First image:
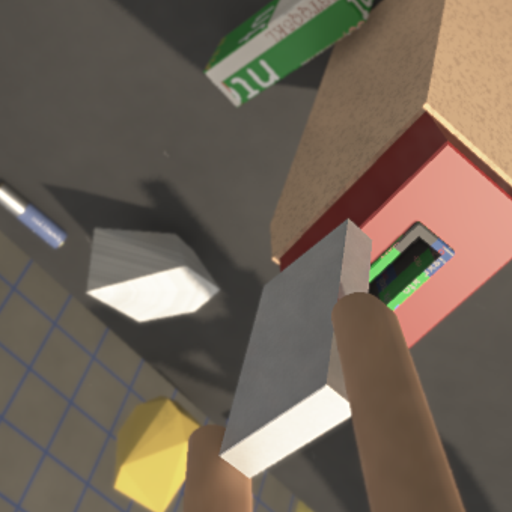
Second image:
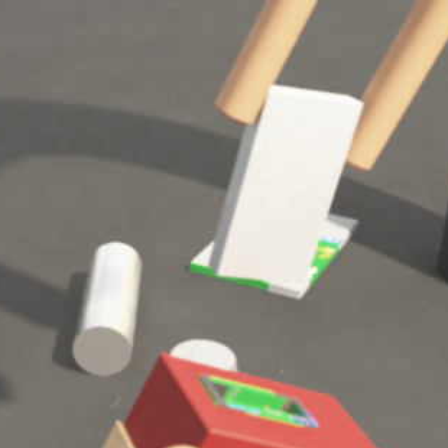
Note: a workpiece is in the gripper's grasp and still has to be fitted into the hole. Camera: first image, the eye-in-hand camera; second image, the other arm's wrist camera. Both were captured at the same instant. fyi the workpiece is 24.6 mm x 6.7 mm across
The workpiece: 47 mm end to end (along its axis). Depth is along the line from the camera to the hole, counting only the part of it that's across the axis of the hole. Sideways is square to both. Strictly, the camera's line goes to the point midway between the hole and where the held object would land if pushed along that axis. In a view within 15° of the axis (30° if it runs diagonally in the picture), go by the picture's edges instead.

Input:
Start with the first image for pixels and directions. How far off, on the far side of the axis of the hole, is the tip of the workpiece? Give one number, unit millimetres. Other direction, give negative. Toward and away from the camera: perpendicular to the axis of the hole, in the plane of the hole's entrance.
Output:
-21.6
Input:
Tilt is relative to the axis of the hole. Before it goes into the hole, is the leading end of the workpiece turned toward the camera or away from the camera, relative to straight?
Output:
toward
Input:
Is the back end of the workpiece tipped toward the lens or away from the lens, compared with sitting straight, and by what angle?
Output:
Away from the lens, 4°
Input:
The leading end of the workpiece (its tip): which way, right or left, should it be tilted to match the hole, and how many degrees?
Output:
Left, 12°
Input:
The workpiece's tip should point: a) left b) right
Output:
a
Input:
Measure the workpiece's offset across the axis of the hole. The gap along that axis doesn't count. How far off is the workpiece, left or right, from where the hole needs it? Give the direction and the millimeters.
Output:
14.6 mm left
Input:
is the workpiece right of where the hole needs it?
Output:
no
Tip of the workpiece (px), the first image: (316, 263)
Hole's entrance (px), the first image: (390, 282)
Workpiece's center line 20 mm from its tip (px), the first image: (305, 325)
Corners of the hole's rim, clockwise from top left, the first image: (341, 308), (418, 235), (442, 255), (364, 325)
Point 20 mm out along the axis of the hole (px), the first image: (406, 328)
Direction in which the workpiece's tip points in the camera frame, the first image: [0.20, -0.53, 0.83]
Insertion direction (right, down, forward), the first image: [0.02, -0.43, 0.90]
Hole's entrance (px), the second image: (259, 399)
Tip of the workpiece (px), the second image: (256, 274)
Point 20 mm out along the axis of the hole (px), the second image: (299, 331)
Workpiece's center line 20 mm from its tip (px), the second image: (278, 200)
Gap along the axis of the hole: 21.5 mm
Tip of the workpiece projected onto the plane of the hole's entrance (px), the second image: (217, 344)
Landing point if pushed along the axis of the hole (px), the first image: (308, 218)
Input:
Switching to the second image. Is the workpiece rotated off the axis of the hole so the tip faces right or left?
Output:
Right
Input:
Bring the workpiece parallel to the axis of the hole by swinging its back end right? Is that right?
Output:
Yes
